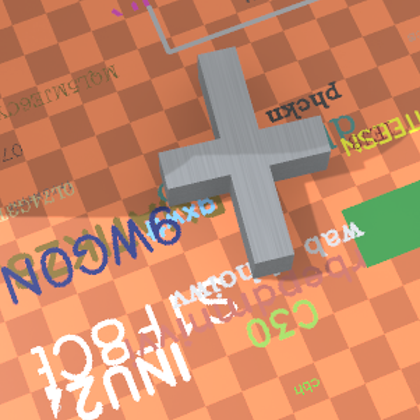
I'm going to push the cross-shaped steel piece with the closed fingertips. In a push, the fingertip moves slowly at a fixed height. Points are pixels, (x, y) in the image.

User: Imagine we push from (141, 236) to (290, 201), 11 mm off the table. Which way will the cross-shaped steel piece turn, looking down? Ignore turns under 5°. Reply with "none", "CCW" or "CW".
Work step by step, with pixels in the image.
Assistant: In the image, it goes mostly right.
The center of mass is at (244, 161).
The push's line passes below the center of mass.
Pushing right, below the center of mass, turns it counterclockwise.
Answer: CCW
